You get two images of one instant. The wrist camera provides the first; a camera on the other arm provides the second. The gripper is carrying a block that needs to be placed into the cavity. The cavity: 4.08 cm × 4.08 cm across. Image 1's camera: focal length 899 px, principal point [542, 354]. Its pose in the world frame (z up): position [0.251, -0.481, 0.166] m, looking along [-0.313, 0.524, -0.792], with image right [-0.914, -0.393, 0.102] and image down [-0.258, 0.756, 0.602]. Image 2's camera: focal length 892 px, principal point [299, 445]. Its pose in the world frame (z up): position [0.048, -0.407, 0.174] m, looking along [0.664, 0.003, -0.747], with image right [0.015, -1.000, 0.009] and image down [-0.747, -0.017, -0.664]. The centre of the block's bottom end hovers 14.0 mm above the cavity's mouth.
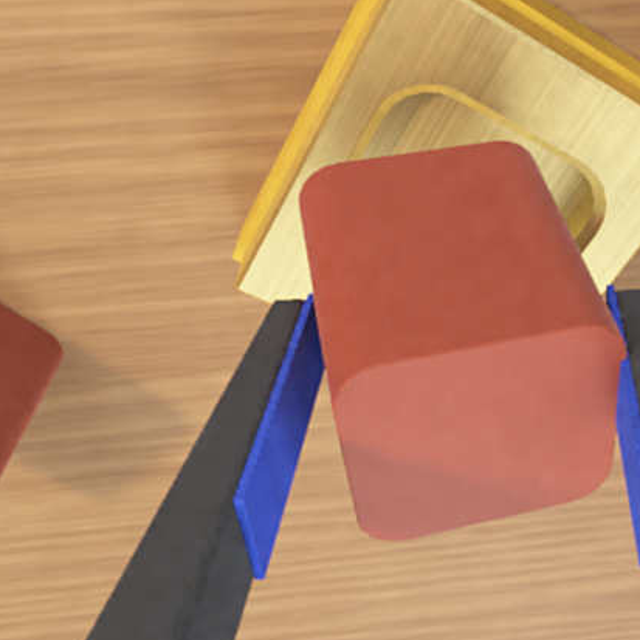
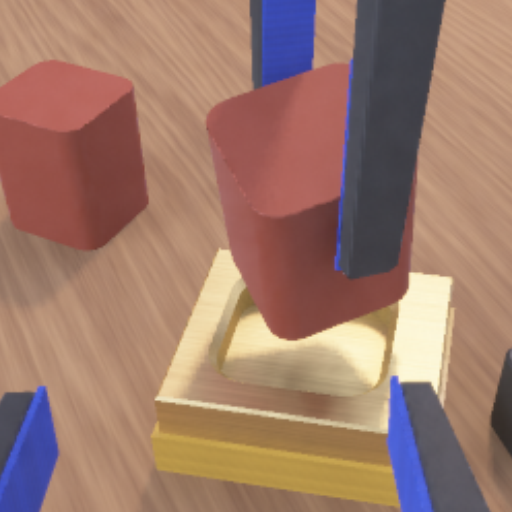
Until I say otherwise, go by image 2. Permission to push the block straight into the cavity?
No. Swing the block's rear end 4° to the right and 13° away from the viewer, pivoting on its leading end. Turn it 34° clockwise, as seen from its rear end. Move the block 2.6 mm to the left and 6.6 mm toward the viewer. Then push it straight in.
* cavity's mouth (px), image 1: [456, 230]
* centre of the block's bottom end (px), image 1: [426, 247]
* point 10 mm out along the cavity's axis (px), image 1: [458, 260]
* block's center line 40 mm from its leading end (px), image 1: [484, 433]
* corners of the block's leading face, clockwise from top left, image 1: [290, 168], [537, 133], [534, 310], [328, 347]
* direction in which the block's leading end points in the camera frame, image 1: [-0.28, -0.69, 0.66]
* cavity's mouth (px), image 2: [306, 328]
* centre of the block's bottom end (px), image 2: [318, 267]
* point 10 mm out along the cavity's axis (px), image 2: [307, 297]
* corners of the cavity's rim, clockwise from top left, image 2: [246, 269], [395, 288], [375, 395], [208, 371]
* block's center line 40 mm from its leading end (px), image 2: [310, 141]
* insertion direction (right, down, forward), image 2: [-0.01, 0.66, 0.75]
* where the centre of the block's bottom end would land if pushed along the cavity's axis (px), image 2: [317, 311]
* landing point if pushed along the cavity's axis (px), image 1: [426, 206]
